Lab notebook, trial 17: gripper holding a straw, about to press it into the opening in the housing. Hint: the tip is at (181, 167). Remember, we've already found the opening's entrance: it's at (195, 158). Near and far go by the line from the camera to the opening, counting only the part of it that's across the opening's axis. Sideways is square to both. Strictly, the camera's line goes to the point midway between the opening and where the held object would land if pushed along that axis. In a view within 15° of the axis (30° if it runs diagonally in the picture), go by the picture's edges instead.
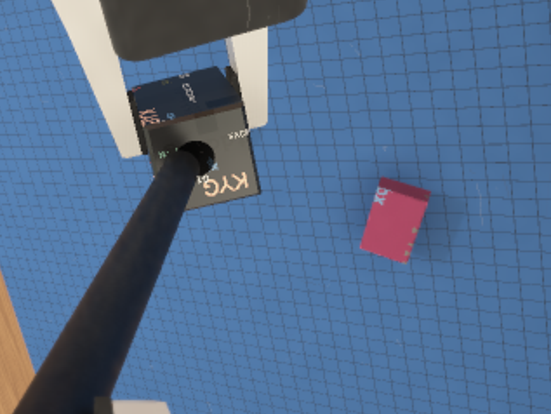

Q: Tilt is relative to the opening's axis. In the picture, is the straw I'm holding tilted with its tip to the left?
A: No
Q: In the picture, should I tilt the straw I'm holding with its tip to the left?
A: Yes
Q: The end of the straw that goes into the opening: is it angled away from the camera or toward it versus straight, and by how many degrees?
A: Away from the camera, 14°
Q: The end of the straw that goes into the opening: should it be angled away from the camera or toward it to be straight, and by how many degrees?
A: Toward the camera, 14°
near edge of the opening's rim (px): (188, 142)
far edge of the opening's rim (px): (201, 175)
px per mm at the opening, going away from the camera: 2.9
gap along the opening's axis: 7 mm
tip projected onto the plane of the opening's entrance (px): (178, 159)
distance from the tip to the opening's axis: 5 mm
